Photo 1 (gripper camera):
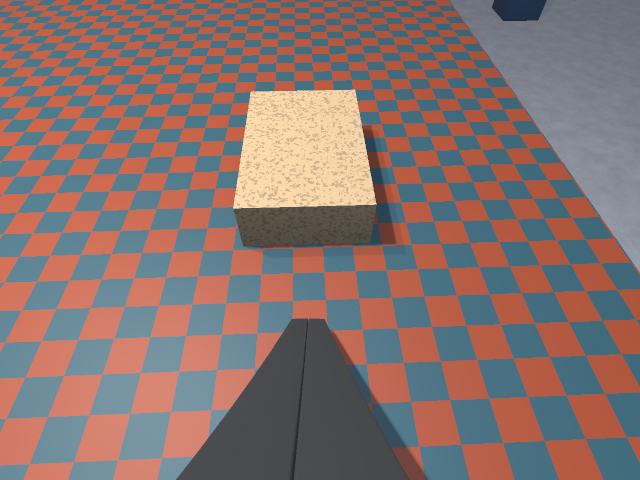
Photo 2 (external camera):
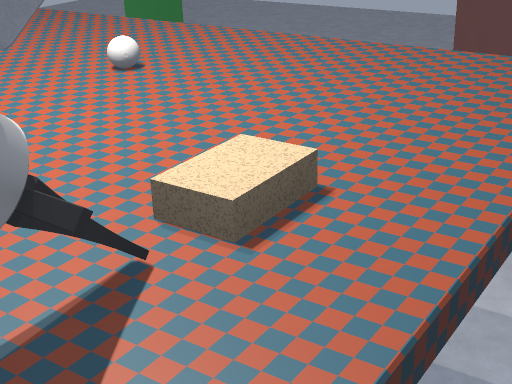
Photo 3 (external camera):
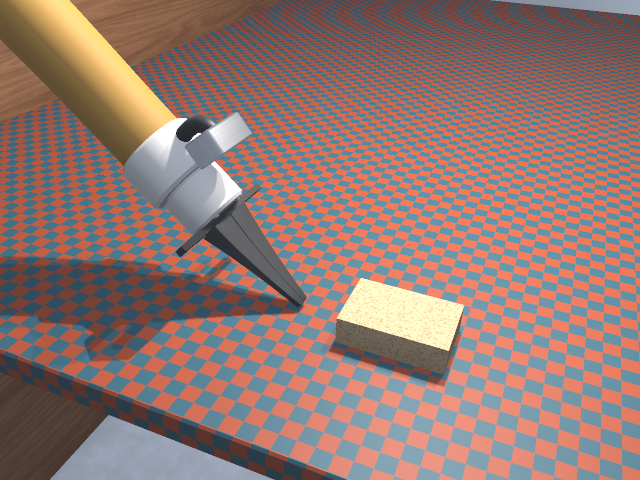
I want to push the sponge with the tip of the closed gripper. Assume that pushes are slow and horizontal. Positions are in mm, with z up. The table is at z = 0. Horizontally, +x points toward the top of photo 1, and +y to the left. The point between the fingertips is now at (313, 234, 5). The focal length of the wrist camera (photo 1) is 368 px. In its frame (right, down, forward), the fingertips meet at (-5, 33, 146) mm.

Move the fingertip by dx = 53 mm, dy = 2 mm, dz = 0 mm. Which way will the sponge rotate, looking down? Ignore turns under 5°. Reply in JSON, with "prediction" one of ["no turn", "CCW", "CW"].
{"prediction": "no turn"}

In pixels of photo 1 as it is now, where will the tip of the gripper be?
(306, 223)

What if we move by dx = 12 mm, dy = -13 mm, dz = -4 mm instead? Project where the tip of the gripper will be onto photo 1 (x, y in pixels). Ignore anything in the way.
(339, 301)

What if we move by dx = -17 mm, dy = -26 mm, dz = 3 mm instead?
(379, 362)

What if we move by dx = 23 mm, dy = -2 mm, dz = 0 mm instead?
(313, 274)
